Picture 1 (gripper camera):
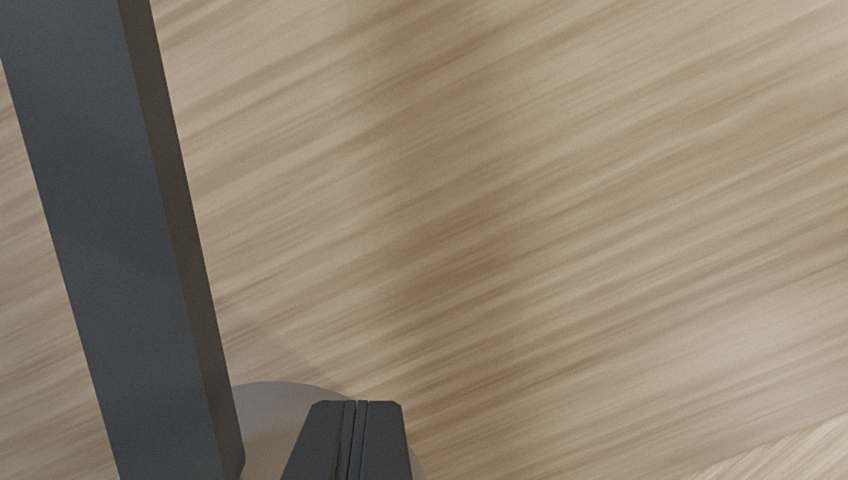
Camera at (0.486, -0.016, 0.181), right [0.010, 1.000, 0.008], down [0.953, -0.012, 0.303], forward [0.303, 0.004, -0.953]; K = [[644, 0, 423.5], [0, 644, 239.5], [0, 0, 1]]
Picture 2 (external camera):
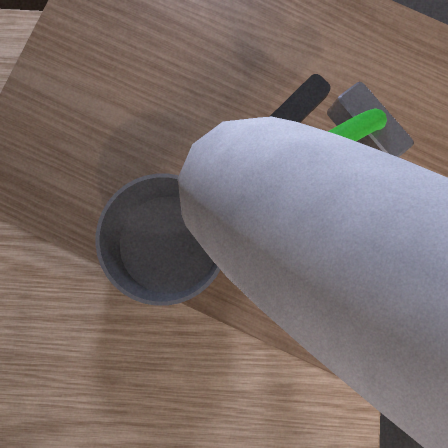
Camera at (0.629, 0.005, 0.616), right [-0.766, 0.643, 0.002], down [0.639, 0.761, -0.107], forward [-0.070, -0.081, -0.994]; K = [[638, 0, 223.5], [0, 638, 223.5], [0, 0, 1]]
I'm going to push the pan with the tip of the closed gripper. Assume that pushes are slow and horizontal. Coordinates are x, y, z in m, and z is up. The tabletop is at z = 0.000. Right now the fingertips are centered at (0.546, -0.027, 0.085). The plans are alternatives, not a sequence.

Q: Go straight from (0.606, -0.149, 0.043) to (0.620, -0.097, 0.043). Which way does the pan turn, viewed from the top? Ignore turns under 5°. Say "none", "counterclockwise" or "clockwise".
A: none

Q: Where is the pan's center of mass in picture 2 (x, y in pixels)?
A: (174, 234)

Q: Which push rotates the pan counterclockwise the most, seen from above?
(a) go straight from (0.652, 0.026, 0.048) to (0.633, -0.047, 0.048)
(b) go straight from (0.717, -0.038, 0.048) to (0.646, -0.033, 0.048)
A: (b)
